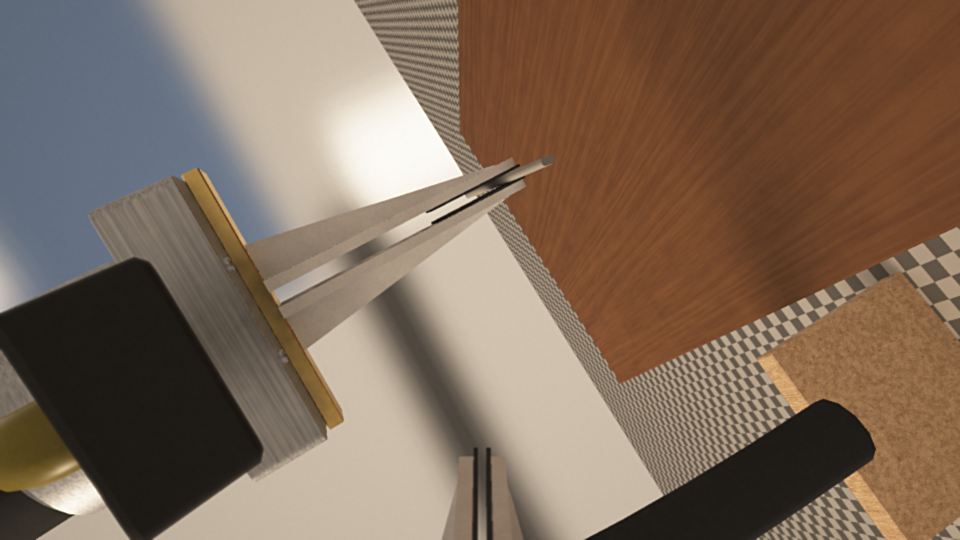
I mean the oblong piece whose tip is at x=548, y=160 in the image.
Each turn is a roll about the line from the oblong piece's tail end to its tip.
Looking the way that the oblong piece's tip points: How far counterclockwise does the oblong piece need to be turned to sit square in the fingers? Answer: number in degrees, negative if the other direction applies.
-7
